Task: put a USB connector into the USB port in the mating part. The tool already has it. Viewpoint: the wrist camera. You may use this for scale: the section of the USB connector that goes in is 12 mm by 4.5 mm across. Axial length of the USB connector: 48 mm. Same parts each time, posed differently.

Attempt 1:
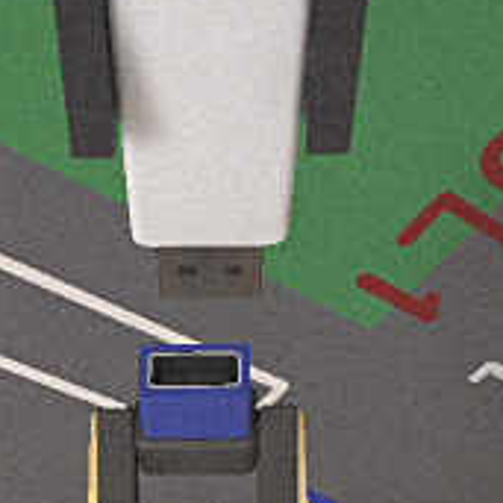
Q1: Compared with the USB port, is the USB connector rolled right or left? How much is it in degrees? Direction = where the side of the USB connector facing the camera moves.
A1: 0 degrees

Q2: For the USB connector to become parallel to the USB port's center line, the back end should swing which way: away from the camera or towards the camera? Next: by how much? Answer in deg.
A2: away, 1 degree

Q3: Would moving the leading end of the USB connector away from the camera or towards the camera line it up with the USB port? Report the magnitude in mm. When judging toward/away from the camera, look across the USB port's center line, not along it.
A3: away, 3.6 mm

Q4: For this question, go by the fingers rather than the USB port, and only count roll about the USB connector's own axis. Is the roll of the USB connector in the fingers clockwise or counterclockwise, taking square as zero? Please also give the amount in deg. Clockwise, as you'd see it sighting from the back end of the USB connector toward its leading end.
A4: 0 degrees

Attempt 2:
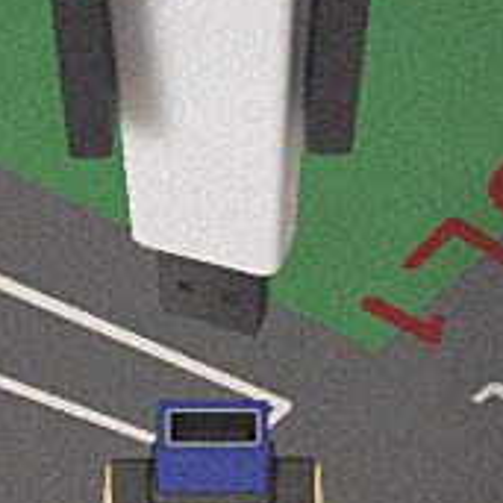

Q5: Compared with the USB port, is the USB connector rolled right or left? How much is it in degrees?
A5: left, 20 degrees

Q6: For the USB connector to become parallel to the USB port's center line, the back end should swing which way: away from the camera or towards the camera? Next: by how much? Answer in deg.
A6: towards, 8 degrees

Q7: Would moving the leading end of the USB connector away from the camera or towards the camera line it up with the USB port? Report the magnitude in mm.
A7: towards, 1.4 mm

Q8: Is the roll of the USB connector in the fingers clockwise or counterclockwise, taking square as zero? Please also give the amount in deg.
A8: clockwise, 20 degrees

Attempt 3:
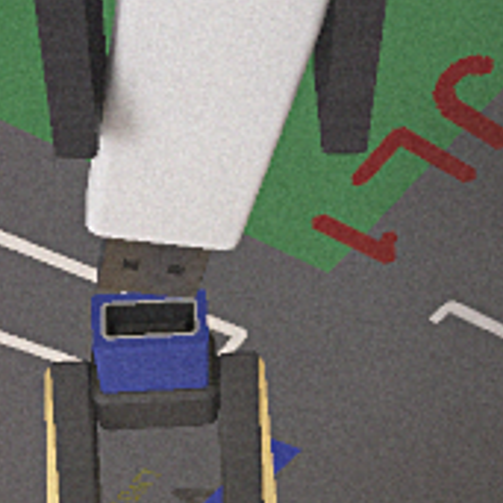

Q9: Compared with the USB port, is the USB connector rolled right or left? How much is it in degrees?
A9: left, 3 degrees

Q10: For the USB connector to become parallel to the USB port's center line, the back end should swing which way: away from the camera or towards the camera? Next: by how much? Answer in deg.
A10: 0 degrees

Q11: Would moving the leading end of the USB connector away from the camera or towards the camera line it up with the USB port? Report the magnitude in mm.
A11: away, 6.2 mm

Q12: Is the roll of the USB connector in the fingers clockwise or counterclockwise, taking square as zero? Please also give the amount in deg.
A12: 0 degrees

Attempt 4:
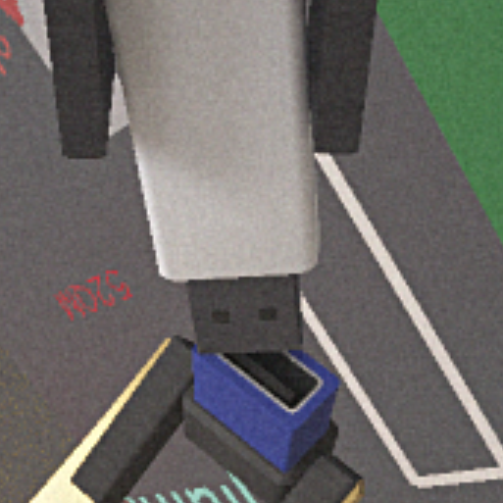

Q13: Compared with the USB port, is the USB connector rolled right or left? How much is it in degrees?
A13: right, 38 degrees

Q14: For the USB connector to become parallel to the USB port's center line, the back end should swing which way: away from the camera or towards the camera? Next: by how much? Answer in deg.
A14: towards, 19 degrees

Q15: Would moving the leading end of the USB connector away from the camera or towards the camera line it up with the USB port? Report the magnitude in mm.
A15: towards, 1.6 mm

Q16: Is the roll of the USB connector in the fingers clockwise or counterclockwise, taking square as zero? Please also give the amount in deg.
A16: clockwise, 5 degrees

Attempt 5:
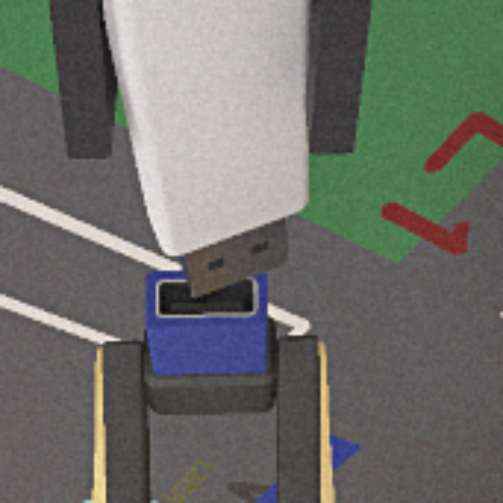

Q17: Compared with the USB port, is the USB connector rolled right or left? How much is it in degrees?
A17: right, 20 degrees

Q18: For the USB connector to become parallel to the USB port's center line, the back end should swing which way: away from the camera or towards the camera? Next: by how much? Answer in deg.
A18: away, 2 degrees

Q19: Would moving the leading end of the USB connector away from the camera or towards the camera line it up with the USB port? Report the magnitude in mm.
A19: away, 3.5 mm

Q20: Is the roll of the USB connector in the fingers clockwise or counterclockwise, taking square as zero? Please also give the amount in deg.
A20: counterclockwise, 20 degrees

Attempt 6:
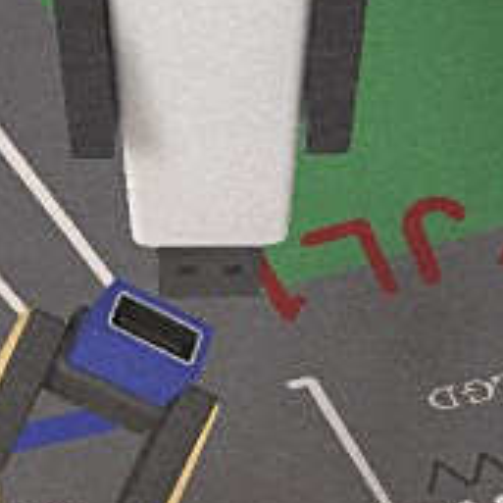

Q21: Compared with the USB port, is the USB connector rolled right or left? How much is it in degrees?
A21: right, 17 degrees

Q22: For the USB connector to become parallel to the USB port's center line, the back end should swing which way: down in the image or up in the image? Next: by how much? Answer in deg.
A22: down, 10 degrees

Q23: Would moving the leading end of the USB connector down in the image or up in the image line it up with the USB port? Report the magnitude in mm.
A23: up, 2.5 mm

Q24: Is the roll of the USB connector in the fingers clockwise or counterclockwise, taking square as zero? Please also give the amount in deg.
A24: 0 degrees

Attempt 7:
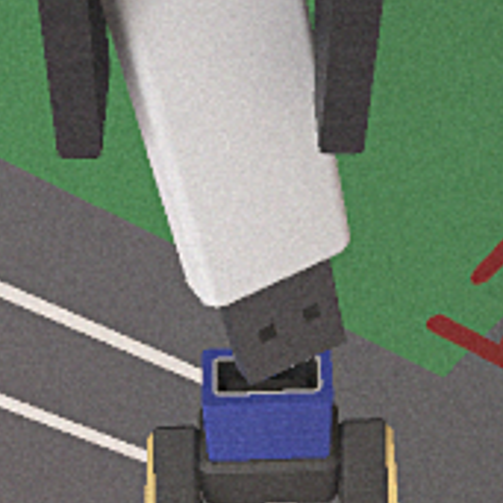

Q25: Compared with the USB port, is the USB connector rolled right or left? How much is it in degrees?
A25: right, 25 degrees

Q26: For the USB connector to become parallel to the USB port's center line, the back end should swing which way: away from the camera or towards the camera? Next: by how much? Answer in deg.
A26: towards, 17 degrees

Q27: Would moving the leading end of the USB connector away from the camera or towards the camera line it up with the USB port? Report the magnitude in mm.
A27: away, 4.5 mm

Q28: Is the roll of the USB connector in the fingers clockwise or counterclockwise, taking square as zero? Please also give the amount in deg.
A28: counterclockwise, 22 degrees

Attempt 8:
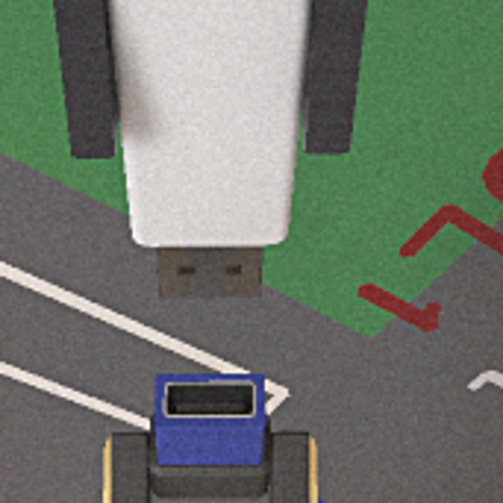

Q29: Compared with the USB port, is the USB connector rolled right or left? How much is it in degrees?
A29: 0 degrees

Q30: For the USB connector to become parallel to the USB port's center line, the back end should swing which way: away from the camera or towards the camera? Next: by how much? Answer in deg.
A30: 0 degrees

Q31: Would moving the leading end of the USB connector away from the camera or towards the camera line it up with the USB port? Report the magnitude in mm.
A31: 0.0 mm

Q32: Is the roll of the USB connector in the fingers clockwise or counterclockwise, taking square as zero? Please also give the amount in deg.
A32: 0 degrees
